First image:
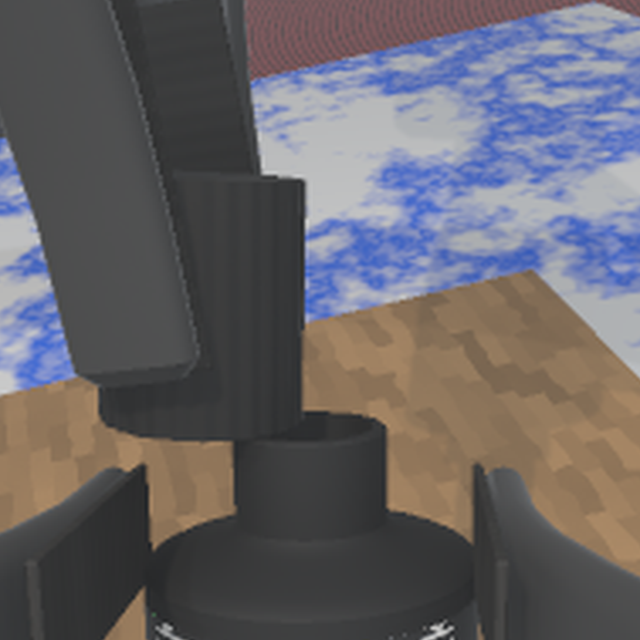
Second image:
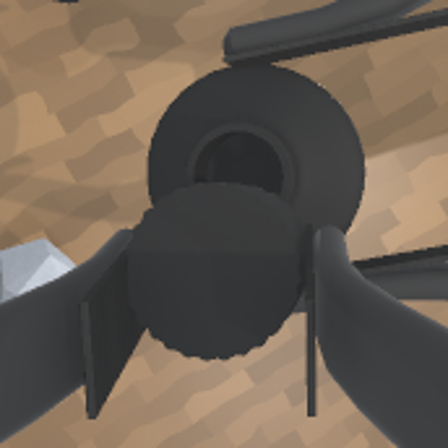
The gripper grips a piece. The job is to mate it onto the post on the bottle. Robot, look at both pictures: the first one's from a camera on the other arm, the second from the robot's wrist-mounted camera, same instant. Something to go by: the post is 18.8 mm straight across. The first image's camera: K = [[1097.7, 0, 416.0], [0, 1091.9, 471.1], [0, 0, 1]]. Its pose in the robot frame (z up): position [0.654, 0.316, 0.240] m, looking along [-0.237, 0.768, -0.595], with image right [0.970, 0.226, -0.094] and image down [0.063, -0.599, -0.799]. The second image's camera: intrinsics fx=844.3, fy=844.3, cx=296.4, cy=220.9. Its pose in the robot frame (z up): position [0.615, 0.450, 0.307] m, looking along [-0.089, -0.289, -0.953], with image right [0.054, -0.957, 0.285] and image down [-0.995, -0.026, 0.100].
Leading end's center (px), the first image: x=202, y=415
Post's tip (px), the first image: x=309, y=426
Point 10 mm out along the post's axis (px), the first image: x=307, y=344
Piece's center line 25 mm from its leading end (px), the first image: x=200, y=207
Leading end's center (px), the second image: x=240, y=256
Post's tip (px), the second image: x=238, y=176
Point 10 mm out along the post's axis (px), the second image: x=227, y=178
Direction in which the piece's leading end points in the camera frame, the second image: [0.07, -0.03, 1.00]
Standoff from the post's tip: 0.9 mm
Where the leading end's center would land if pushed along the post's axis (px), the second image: x=241, y=256
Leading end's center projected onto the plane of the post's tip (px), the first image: x=203, y=422

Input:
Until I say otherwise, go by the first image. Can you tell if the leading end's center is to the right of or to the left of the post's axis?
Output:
Left

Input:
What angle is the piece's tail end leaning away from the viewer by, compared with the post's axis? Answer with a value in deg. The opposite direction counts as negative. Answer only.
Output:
-3

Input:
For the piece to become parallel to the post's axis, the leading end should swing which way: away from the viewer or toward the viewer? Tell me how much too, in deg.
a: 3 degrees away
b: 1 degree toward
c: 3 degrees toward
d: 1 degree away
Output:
c

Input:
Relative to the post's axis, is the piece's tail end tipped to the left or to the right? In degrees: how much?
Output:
Right, 2 degrees

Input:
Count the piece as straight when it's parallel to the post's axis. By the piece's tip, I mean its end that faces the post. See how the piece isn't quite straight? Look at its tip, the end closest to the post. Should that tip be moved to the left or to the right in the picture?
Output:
Right

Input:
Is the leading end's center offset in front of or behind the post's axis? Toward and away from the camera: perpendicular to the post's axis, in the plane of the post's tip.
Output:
Behind

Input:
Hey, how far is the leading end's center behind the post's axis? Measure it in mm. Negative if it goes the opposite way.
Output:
+4.1
